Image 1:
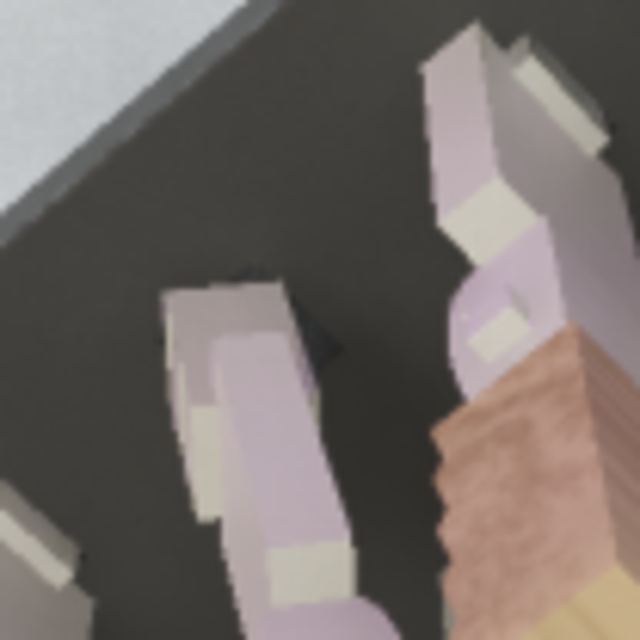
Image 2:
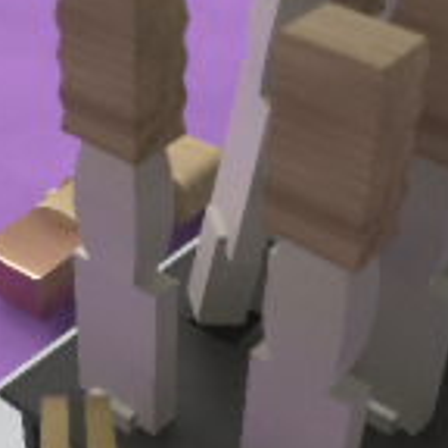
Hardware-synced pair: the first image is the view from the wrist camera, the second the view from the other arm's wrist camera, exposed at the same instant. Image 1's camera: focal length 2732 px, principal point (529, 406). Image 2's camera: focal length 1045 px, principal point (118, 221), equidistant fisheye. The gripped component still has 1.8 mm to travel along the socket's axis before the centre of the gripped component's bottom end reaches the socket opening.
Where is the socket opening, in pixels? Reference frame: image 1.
(251, 345)
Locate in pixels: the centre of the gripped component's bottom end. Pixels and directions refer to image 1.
(224, 337)
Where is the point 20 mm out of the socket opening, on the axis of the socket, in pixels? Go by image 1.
(244, 457)
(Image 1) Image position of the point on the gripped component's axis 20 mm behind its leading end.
(255, 448)
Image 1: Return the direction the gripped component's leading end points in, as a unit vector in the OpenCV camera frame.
[-0.22, -0.45, 0.86]
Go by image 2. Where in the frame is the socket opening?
(226, 319)
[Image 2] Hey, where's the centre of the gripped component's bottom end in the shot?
(215, 308)
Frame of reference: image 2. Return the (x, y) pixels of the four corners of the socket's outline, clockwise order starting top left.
(187, 321), (221, 293), (265, 317), (231, 346)
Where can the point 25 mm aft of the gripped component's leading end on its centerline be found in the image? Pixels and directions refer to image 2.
(241, 206)
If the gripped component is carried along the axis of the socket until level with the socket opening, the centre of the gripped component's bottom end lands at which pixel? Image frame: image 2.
(214, 315)
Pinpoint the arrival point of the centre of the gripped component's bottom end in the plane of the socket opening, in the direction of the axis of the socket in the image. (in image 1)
(224, 328)
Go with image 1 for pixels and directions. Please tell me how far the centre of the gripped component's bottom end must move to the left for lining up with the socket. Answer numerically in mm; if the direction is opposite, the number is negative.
-2.3
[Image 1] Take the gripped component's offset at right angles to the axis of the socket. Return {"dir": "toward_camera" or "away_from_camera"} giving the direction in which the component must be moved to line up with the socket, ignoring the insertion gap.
{"dir": "away_from_camera"}
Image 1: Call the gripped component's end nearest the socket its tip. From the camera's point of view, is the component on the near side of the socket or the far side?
The near side.
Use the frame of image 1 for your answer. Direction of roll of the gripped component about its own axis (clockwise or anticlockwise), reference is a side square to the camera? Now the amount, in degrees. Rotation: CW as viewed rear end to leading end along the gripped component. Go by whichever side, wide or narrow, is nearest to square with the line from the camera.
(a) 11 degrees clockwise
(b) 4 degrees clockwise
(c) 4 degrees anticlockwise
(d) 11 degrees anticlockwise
a
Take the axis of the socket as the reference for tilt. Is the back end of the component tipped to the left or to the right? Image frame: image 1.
right
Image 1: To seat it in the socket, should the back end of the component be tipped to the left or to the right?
left
